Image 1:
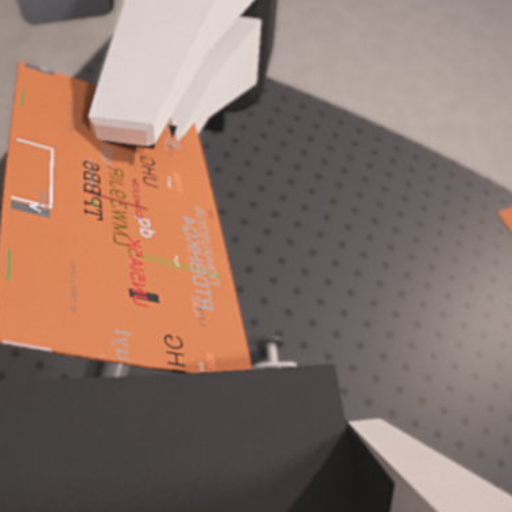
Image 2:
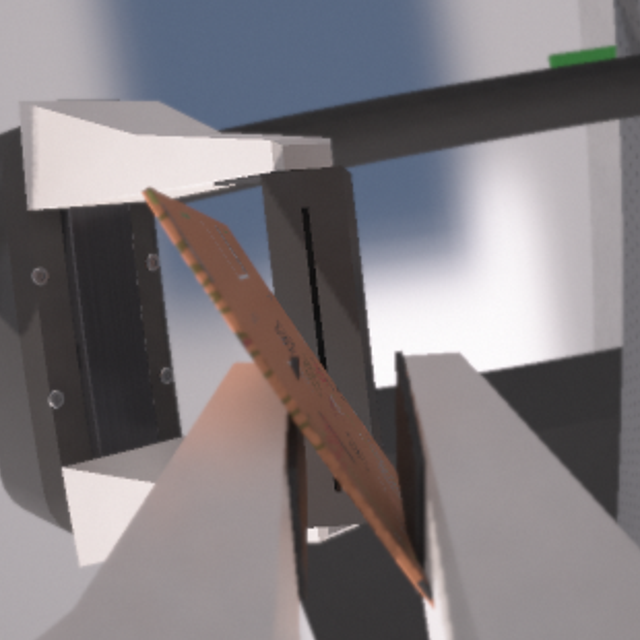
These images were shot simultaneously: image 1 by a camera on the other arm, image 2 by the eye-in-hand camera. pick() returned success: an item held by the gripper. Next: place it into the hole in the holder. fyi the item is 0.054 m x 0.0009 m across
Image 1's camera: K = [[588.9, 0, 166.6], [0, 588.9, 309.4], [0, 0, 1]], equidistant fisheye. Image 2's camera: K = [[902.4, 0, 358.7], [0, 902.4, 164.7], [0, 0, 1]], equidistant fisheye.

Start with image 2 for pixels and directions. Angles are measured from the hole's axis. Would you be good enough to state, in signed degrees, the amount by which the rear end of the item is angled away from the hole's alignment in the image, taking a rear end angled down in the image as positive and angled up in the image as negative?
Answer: -3°
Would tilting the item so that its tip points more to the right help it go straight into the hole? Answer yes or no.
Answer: yes
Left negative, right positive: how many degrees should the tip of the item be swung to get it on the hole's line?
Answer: 6°
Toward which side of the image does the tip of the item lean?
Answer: Left
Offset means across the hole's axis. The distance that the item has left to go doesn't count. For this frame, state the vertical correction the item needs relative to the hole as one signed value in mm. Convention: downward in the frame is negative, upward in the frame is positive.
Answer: -1.2 mm
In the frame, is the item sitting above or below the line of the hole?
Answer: Above
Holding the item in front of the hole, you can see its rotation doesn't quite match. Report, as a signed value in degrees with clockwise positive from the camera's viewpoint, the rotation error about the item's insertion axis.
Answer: -28 degrees
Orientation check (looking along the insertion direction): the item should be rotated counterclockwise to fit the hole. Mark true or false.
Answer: False
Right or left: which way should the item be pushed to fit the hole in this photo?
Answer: It should be pushed to the right.
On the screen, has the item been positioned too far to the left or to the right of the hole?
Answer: It has been positioned too far to the left.
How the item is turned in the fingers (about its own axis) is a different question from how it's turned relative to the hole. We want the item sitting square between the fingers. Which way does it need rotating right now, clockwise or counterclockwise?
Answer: It needs rotating clockwise, by 31°.
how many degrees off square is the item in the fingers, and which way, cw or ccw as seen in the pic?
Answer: 31° ccw
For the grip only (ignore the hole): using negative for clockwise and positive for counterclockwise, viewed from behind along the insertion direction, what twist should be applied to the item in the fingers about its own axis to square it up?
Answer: -31°
